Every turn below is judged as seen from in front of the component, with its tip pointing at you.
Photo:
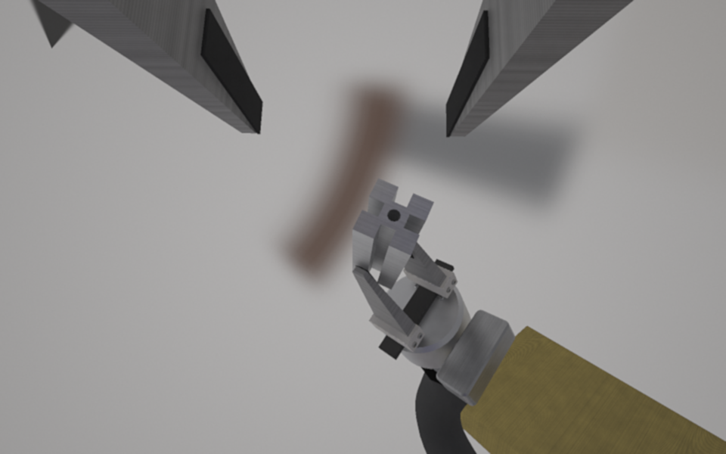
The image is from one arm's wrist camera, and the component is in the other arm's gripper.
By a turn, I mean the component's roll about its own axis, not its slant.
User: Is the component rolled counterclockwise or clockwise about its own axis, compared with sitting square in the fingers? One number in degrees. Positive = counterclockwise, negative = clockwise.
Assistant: 10.4

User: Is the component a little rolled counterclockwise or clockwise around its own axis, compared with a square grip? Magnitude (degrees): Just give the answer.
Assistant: 10.4 deg counterclockwise
